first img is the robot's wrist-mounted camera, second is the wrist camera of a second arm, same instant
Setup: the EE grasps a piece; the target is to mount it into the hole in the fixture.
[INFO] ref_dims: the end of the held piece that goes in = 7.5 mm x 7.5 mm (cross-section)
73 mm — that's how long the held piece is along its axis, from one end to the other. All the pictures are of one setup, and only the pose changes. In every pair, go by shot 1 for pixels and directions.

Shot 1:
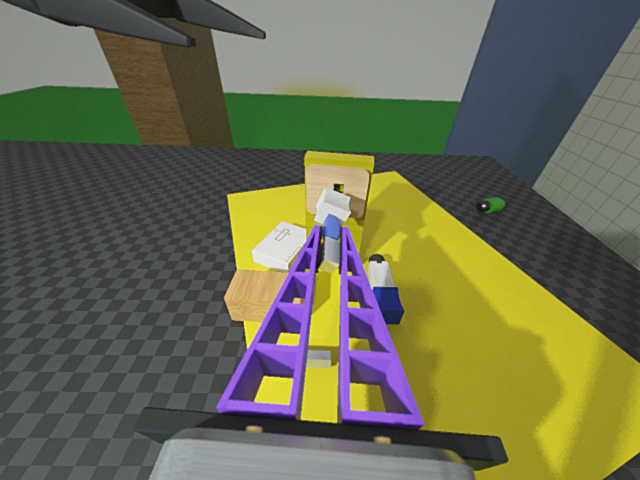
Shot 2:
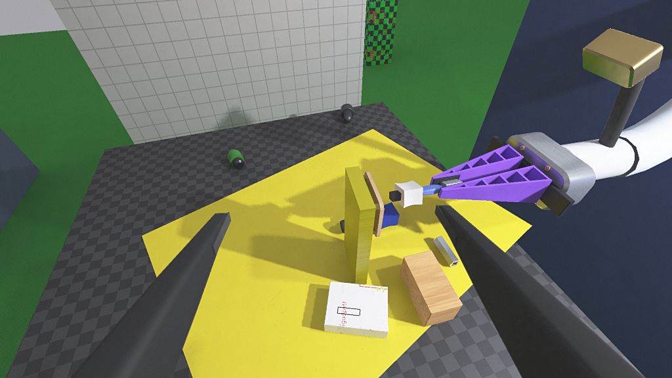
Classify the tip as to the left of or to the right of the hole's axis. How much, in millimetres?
3.1 mm left
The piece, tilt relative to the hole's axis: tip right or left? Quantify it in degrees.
3° left
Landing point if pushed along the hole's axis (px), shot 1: [335, 185]
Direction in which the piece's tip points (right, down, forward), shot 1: [0.06, -0.66, 0.75]

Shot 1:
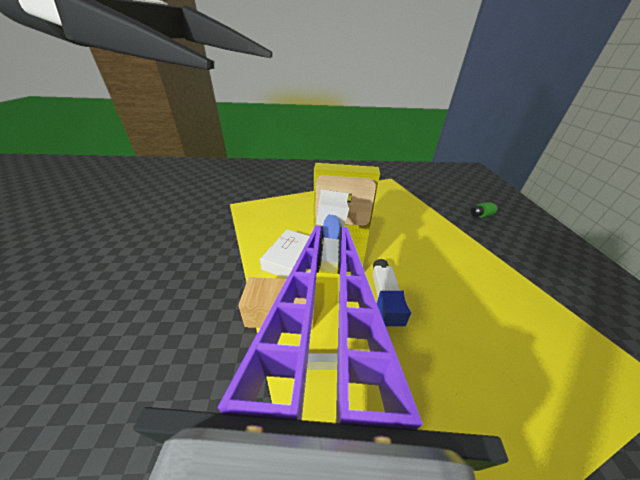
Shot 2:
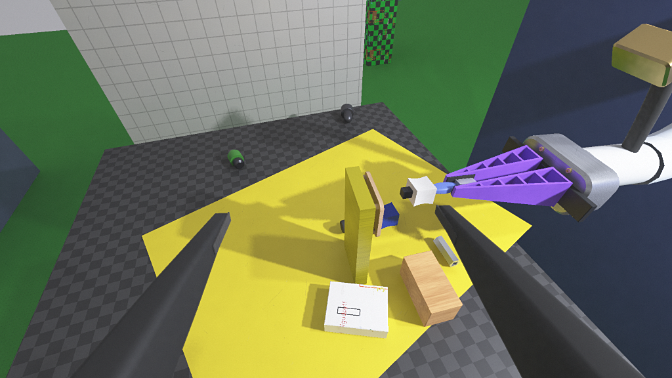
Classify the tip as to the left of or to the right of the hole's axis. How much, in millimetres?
10.8 mm left
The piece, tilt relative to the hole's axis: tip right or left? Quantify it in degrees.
1° left
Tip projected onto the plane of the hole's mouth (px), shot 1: [334, 182]
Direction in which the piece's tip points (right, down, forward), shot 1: [0.06, -0.66, 0.75]

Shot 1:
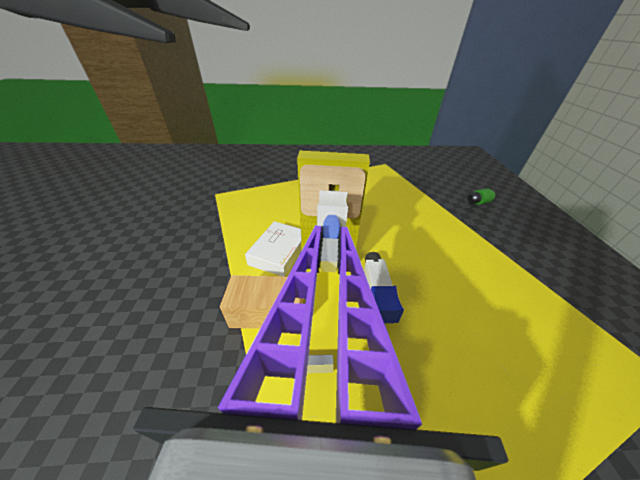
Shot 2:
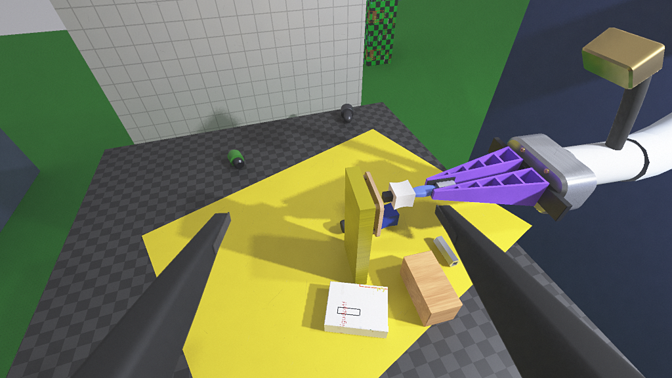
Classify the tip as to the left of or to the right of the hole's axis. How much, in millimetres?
0.0 mm
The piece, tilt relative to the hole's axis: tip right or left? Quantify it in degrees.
0°
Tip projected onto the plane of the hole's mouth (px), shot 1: [333, 189]
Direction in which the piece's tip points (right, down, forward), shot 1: [0.06, -0.66, 0.75]

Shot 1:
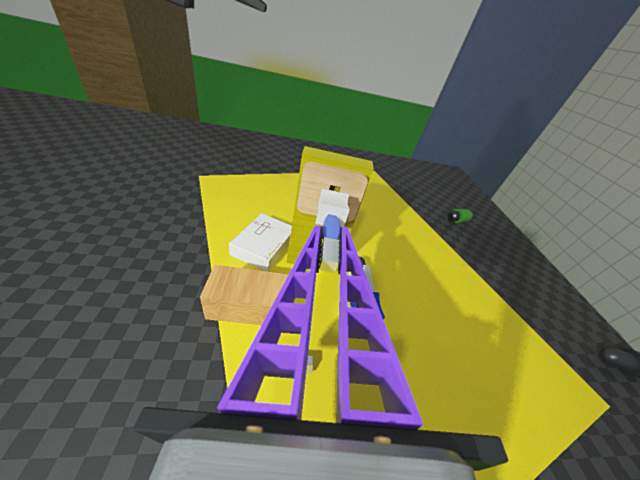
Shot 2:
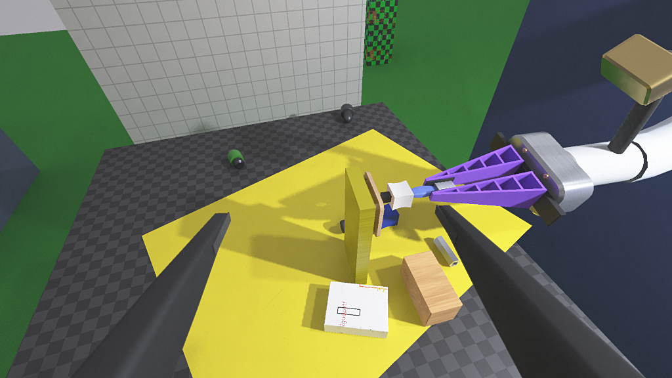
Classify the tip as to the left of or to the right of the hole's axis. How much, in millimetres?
0.4 mm left
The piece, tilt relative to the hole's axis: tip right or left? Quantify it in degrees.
0°
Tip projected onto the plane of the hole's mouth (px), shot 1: [333, 190]
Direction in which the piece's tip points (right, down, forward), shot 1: [0.06, -0.66, 0.75]
